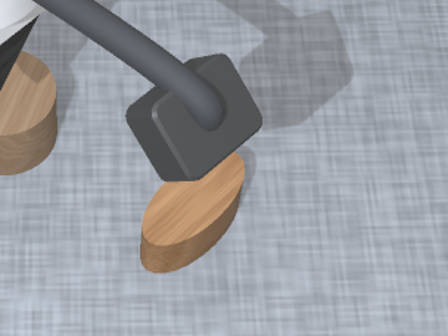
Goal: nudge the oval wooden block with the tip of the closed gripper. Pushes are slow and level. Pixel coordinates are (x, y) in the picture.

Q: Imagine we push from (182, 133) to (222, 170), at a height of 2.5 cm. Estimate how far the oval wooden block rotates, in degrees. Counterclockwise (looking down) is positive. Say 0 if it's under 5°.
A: -22
